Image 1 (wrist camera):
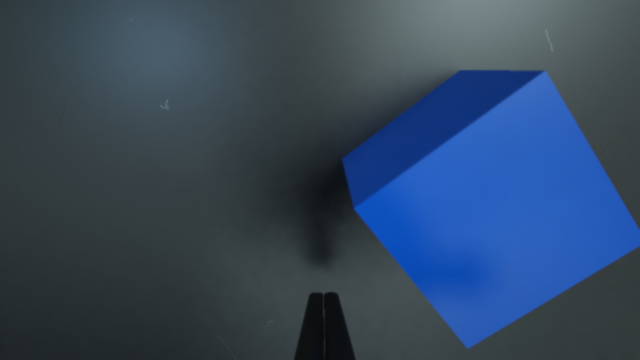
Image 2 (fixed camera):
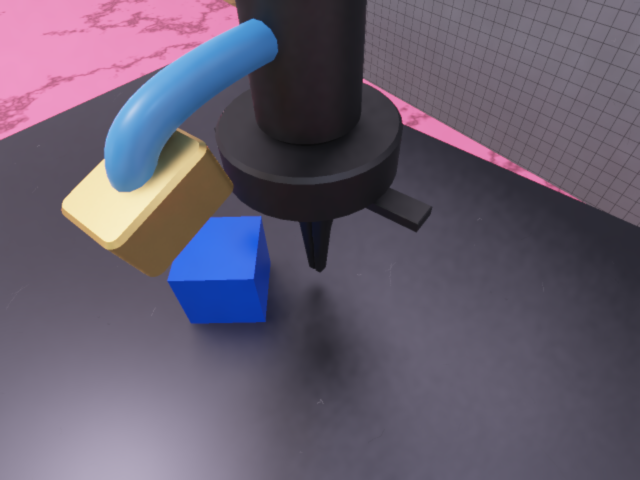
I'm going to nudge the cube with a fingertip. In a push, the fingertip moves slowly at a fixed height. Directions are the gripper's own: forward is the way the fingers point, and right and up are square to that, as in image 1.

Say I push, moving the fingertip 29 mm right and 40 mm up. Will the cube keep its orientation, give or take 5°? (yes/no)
no

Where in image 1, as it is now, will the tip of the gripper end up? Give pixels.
(417, 182)

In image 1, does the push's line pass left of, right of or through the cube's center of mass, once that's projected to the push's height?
Left of it

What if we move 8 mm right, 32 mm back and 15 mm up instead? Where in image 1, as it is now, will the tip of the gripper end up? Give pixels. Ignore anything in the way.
(356, 324)

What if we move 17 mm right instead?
(374, 299)

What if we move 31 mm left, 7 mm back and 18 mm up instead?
(219, 264)

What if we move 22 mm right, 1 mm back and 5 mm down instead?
(389, 314)
